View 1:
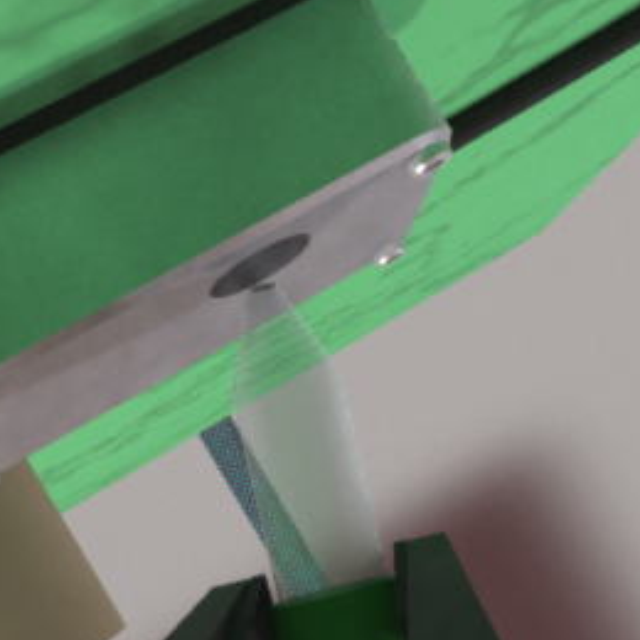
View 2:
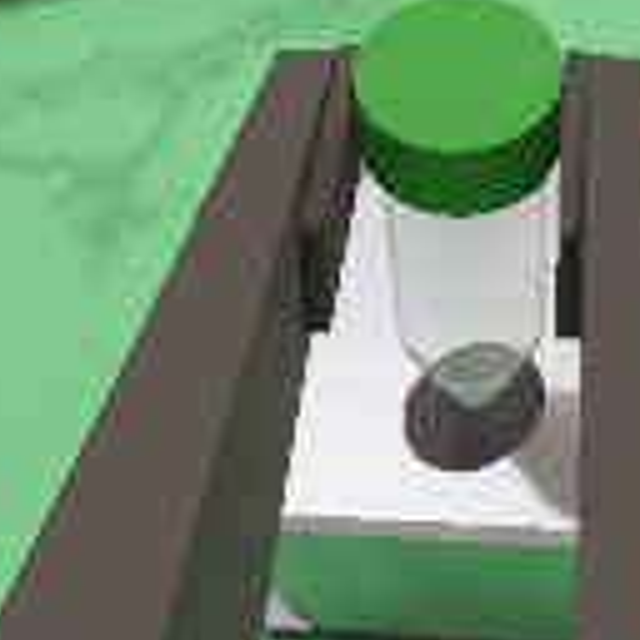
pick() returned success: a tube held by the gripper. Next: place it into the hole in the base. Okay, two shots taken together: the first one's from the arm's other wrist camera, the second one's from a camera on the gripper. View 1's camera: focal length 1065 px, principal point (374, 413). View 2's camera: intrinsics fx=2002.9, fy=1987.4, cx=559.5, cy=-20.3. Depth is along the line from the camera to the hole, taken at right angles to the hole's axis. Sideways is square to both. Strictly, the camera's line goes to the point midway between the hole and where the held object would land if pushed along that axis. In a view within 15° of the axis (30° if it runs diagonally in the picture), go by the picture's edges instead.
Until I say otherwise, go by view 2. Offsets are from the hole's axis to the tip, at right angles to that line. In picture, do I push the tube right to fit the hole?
No

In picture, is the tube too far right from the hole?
Yes

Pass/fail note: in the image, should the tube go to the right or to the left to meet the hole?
To the left

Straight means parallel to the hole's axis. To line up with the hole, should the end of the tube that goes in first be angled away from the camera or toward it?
toward

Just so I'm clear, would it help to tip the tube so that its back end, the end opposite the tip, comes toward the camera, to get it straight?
No

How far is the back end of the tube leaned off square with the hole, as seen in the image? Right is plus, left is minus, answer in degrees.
14°

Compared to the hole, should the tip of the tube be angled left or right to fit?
Right.
